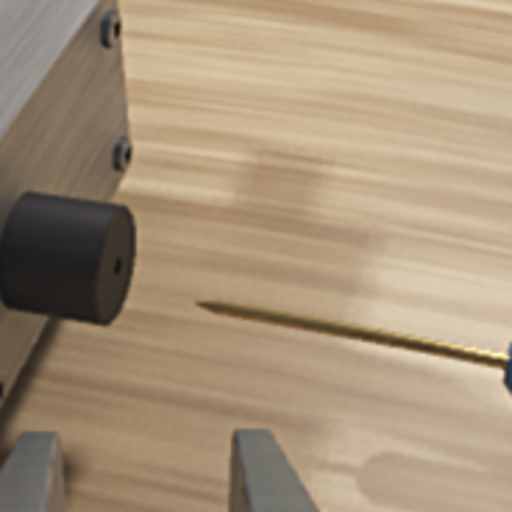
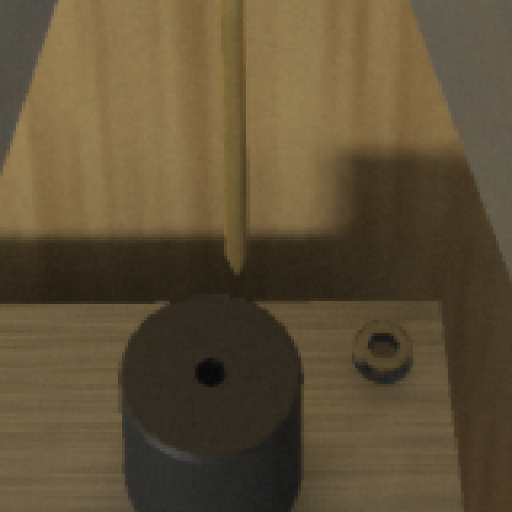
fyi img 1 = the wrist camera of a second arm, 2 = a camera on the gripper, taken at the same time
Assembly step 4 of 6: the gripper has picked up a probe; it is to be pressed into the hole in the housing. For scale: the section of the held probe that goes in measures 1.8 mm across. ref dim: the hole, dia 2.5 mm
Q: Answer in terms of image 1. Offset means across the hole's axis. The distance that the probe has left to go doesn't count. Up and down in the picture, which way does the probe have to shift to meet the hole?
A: Up
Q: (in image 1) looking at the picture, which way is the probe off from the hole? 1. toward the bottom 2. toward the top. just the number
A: 1
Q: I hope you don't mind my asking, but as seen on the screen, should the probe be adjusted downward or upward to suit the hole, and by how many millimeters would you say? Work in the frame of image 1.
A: Upward, 2.7 mm
